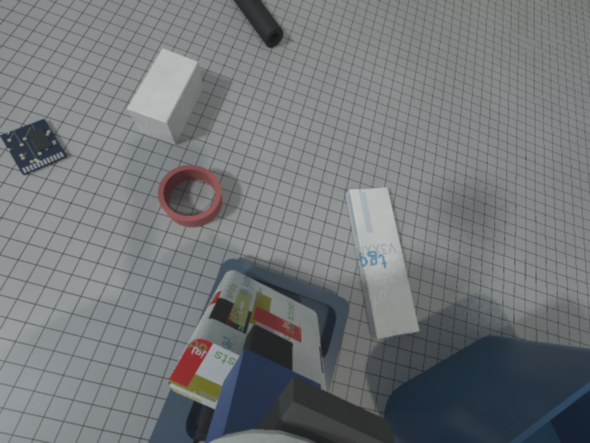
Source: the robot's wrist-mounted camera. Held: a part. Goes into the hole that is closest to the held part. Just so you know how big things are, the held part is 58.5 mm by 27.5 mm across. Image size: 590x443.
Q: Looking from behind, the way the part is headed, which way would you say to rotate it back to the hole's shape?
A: Counterclockwise.
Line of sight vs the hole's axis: 9 deg
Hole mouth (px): [283, 318]
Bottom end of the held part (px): [264, 309]
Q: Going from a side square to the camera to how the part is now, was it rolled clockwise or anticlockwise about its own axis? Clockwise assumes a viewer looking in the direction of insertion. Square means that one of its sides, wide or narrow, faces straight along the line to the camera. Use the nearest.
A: Clockwise
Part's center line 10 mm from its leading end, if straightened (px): [266, 310]
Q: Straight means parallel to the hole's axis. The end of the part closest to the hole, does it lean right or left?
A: It leans right.
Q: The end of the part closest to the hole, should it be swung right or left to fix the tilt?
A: It should be swung left.
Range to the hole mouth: 18.2 cm
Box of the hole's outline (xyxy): [221, 273, 339, 364]
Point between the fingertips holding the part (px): [249, 371]
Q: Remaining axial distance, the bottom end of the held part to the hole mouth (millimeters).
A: Unclear when looking along the axis: about 4 to 24 mm. A side view would settle it.
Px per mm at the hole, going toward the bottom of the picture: 1.7
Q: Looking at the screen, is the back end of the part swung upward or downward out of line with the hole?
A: downward
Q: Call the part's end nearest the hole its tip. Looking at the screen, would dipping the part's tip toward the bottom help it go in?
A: Yes
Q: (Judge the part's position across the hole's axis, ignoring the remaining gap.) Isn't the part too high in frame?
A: Yes
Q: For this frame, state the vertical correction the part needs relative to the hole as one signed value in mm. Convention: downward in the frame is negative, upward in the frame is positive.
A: -6 mm
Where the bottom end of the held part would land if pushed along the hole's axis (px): [262, 309]
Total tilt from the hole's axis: 34 deg
